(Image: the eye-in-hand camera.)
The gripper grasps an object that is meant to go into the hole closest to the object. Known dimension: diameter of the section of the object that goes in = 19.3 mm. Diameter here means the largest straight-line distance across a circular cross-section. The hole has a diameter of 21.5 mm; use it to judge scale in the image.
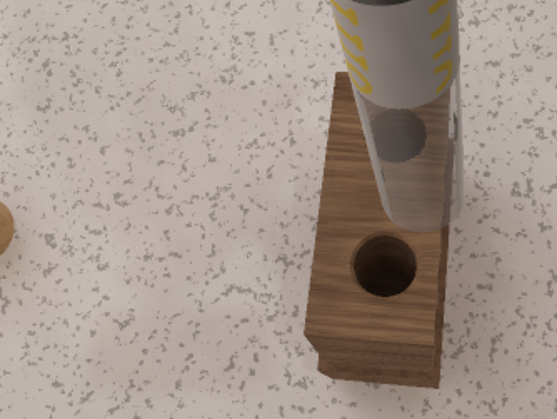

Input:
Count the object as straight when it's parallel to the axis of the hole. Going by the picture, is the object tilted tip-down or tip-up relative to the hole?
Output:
tip-down
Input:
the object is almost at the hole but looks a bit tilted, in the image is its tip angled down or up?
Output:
its tip is angled down.
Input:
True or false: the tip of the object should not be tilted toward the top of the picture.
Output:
False
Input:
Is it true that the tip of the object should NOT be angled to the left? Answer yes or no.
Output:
no
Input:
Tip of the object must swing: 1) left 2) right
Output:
1
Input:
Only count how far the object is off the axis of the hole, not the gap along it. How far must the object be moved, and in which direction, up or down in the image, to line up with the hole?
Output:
8.5 mm up
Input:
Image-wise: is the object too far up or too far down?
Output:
Too far down
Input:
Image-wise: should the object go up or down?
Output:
Up
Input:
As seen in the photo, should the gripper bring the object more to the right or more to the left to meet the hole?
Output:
It should bring it more to the left.
